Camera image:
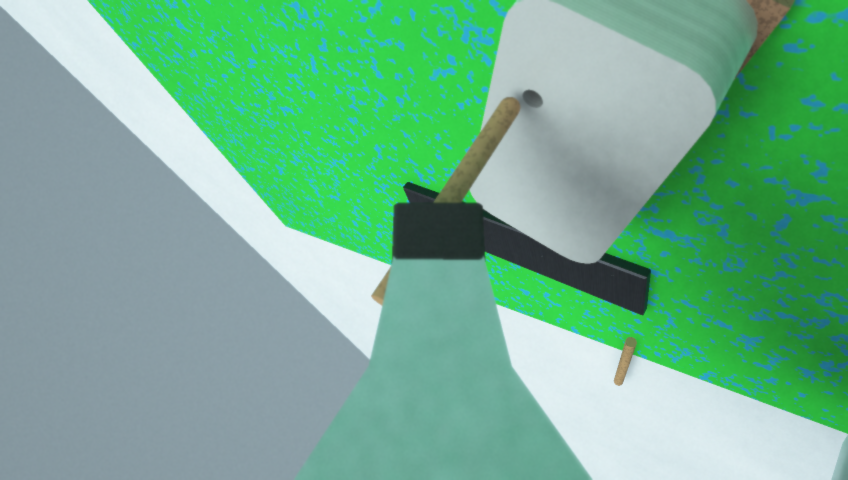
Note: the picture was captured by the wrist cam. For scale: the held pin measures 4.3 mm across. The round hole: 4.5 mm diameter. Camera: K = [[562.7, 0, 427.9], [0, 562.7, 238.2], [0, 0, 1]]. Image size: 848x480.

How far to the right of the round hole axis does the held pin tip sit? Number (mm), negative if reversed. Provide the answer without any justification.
-3

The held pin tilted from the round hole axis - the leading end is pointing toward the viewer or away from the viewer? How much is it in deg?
1° toward

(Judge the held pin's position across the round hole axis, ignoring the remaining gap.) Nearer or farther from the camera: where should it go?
nearer

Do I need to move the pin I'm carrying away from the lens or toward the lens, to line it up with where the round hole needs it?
I need to move it toward the lens.

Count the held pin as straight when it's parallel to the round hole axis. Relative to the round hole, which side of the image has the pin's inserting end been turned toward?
Left

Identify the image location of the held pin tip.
(514,100)

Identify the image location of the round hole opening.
(532,98)

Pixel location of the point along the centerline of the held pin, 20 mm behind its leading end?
(465,175)

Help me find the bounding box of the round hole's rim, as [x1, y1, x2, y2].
[522, 89, 542, 107]

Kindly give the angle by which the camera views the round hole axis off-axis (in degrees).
51

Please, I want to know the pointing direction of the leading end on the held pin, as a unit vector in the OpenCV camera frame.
[0.51, -0.78, 0.36]

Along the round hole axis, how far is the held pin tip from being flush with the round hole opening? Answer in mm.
2 mm

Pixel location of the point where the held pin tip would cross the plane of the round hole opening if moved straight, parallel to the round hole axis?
(519,94)

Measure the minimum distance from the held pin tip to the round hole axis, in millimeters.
3
